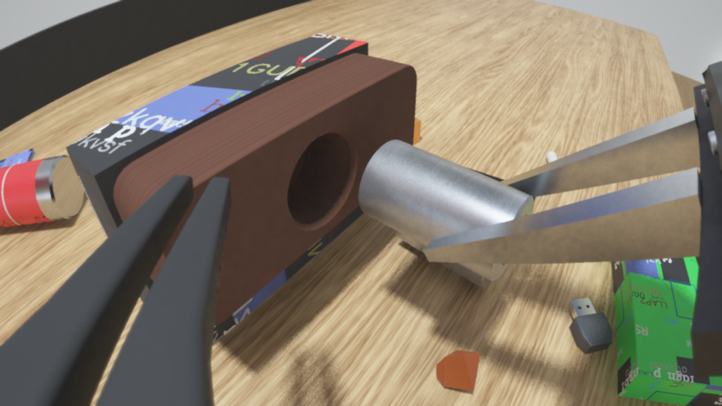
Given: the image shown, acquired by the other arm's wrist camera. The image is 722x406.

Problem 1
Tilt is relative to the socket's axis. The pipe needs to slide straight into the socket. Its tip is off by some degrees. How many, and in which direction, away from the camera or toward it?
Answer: 3 degrees, away from the camera.
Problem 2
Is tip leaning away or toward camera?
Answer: away
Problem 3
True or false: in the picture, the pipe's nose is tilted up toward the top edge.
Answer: True
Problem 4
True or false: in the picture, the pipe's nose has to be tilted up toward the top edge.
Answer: False
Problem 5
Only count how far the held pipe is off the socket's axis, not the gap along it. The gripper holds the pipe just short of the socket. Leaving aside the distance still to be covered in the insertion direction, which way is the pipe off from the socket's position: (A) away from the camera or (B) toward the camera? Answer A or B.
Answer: A
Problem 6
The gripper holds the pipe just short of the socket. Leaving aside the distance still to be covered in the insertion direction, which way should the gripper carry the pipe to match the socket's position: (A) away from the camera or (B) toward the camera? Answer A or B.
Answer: B
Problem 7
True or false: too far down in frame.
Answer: False
